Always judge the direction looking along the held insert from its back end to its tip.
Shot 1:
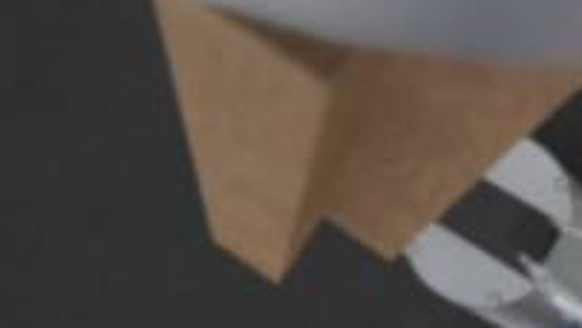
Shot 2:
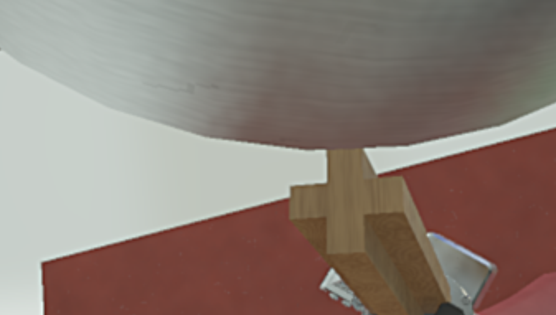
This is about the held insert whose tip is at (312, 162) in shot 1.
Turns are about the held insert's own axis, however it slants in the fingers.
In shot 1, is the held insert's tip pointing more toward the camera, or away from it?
away
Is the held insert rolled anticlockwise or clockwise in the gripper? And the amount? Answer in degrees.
clockwise, 31 degrees
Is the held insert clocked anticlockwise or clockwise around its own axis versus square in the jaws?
clockwise
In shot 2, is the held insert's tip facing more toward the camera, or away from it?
toward
